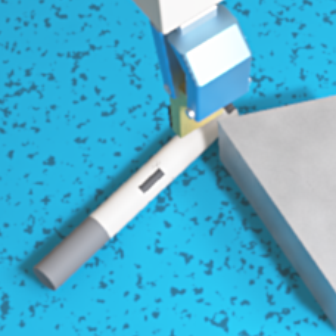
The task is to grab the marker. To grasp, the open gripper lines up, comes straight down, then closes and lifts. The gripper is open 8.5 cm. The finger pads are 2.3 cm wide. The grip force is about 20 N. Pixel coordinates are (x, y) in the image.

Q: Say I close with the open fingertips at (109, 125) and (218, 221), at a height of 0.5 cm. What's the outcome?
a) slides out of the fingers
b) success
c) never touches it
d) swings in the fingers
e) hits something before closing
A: b
